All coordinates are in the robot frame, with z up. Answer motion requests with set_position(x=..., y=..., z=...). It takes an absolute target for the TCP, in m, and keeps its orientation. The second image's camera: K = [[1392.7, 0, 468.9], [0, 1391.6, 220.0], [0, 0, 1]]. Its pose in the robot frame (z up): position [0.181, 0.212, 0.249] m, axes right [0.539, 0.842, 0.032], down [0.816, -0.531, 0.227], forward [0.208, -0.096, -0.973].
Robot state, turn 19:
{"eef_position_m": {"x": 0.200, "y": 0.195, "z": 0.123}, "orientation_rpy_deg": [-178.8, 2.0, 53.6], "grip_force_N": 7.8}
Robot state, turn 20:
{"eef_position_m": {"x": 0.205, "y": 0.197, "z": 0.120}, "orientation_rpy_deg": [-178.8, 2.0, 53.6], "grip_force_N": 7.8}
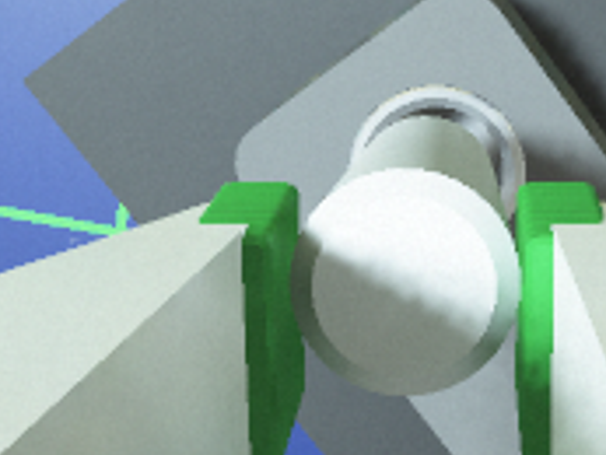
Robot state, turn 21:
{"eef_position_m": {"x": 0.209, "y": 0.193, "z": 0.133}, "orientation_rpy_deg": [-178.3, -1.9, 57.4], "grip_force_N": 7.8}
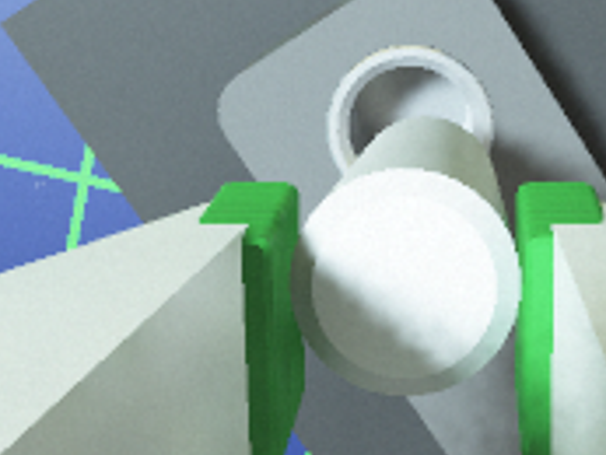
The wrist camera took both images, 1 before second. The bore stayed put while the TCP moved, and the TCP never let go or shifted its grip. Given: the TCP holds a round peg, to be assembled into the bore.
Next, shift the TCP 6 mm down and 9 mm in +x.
set_position(x=0.218, y=0.193, z=0.127)

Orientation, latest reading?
[-178.3, -1.9, 57.4]
